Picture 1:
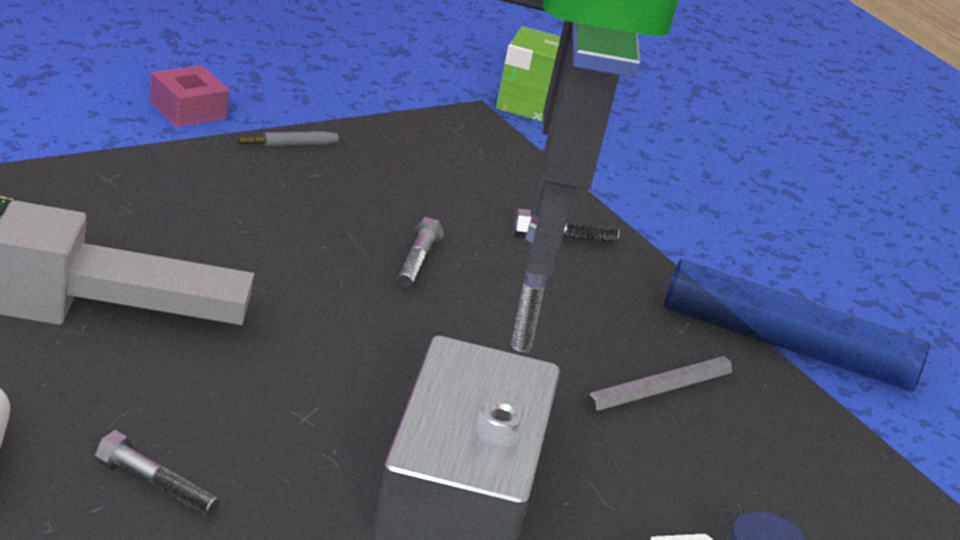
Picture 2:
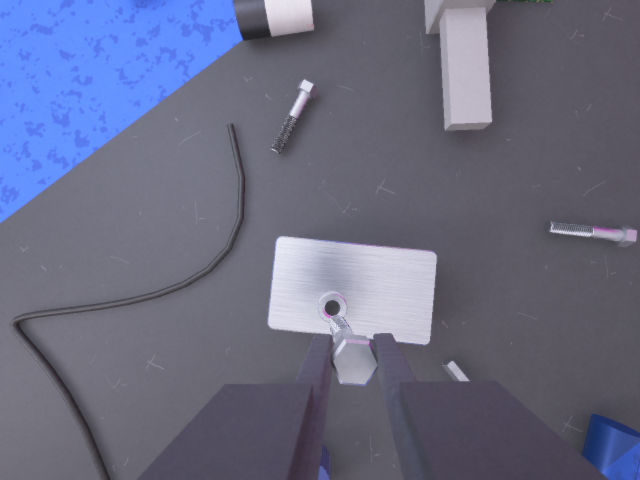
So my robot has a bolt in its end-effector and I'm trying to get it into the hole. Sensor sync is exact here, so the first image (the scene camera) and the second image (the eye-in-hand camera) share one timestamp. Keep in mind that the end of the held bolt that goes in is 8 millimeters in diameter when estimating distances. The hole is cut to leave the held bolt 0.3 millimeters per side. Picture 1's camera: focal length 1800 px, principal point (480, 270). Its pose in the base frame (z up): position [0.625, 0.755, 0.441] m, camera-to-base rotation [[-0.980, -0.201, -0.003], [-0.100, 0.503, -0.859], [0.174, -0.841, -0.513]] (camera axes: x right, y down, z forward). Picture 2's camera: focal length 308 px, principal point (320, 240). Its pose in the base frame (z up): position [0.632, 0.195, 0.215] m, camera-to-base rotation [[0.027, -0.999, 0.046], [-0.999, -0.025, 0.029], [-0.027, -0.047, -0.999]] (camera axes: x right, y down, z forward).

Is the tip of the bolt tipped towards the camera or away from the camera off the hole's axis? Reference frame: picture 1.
Towards
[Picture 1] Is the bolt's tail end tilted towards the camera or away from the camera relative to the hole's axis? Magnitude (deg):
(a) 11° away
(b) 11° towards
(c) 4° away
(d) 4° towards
c
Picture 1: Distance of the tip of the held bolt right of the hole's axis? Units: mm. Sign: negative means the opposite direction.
1.4
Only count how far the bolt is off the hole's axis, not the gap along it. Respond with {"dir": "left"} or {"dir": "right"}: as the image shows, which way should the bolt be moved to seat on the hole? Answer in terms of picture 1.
{"dir": "left"}
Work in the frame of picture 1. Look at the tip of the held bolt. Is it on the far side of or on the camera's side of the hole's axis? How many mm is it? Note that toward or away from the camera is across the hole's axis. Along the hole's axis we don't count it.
1.9 mm to the far side
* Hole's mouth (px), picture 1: (502, 412)
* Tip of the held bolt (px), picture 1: (521, 346)
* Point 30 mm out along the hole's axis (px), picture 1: (516, 348)
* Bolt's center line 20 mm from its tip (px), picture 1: (530, 300)
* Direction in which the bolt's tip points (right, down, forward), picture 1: [-0.17, 0.88, 0.45]
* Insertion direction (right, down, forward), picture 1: [-0.17, 0.84, 0.51]
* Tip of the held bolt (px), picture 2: (337, 323)
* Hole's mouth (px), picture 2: (332, 308)
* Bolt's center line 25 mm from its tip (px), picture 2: (343, 337)
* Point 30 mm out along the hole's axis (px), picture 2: (333, 320)
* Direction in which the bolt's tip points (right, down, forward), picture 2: [-0.04, 0.06, 1.00]
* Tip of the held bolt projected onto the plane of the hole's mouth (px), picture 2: (335, 311)
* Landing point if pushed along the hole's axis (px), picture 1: (506, 410)
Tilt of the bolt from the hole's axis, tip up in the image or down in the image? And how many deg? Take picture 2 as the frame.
1° down
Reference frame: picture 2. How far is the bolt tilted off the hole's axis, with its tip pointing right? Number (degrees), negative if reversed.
-4
